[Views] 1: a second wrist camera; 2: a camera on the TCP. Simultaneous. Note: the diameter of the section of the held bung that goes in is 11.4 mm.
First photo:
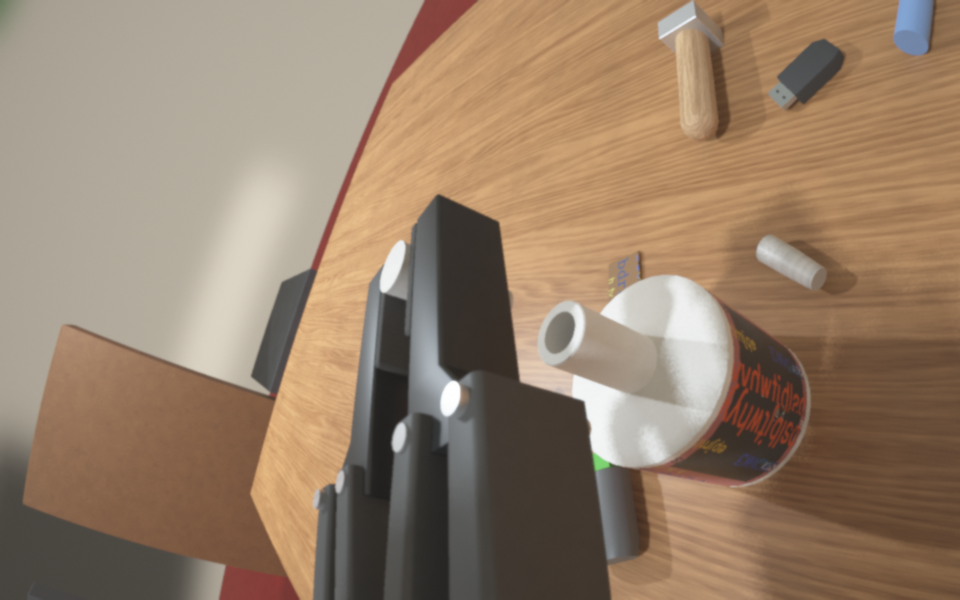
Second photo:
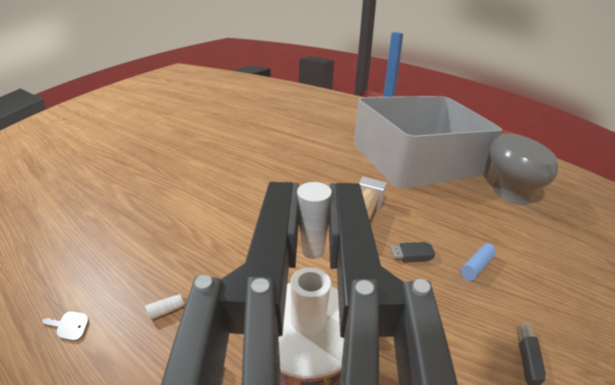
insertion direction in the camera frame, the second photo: [-0.04, 0.83, 0.56]
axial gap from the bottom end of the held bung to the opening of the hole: 19.3 mm
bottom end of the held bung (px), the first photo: (501, 307)
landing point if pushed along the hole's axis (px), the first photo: (559, 332)
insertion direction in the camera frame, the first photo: [0.81, 0.34, 0.48]
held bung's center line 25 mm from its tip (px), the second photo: (314, 201)
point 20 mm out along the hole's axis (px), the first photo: (499, 306)
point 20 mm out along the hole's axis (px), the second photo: (313, 249)
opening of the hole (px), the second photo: (310, 281)
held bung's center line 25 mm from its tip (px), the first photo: (410, 273)
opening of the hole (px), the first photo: (559, 332)

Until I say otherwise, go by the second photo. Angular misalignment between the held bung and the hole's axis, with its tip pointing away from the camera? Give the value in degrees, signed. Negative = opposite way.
0
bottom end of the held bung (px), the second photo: (313, 250)
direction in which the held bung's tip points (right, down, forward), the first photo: [0.83, 0.32, 0.46]
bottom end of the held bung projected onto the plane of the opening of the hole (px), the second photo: (310, 281)

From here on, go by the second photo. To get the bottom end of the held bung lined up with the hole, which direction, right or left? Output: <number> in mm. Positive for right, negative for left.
0.0

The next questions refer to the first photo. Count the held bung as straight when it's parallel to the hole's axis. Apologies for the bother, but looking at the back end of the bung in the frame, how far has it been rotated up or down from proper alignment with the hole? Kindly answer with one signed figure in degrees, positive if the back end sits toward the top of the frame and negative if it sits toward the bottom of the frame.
-2°
